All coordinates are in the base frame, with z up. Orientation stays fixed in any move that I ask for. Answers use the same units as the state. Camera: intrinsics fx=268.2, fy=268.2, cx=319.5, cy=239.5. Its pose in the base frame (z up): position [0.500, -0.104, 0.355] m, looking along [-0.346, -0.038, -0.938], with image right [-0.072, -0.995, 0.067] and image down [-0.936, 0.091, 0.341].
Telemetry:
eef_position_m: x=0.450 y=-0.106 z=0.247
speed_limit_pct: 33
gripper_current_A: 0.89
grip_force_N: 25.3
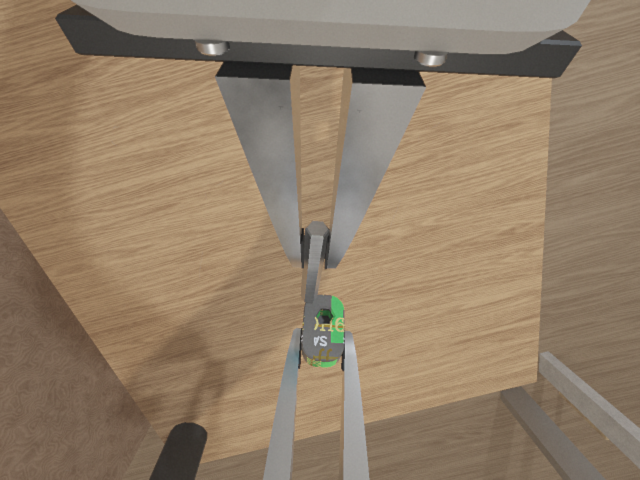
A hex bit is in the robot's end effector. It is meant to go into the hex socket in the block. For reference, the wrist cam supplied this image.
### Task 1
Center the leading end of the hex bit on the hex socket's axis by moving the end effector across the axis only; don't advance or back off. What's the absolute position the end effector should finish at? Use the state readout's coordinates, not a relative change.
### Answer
x=0.443 y=-0.114 z=0.256

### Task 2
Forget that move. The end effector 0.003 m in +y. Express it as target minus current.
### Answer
x=0.000 y=0.003 z=0.000
